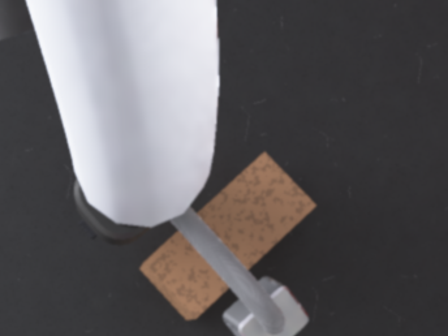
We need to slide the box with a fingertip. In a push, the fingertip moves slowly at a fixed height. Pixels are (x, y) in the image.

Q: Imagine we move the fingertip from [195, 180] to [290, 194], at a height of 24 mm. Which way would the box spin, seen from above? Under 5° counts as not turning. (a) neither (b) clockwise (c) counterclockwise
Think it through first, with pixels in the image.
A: In the image, it goes mostly right.
The center of mass is at [224, 238].
The push's line passes above the center of mass.
Pushing right, above the center of mass, turns it clockwise.
Answer: b
